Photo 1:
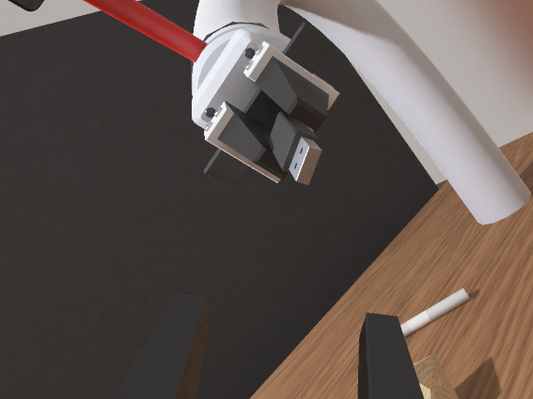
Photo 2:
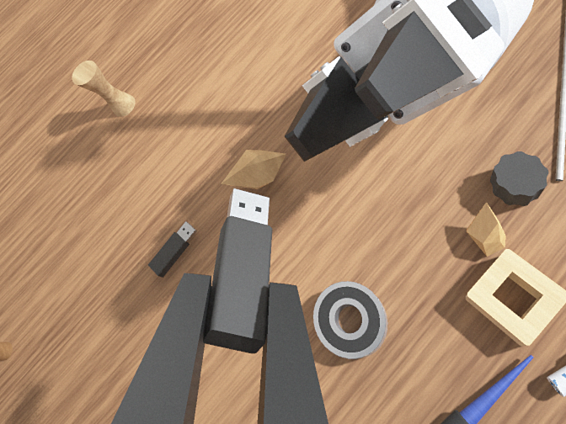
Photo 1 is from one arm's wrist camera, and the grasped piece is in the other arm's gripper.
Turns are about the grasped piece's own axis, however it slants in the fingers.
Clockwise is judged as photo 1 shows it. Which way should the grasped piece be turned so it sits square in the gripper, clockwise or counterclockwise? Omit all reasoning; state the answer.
clockwise
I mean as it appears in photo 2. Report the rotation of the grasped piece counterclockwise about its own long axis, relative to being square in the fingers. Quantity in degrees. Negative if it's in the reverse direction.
-14.2
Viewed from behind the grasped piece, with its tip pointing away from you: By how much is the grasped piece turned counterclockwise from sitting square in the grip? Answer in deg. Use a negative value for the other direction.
-14.2
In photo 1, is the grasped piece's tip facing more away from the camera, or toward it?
toward
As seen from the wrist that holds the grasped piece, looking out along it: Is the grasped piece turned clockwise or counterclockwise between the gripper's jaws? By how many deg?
clockwise, 14.2°
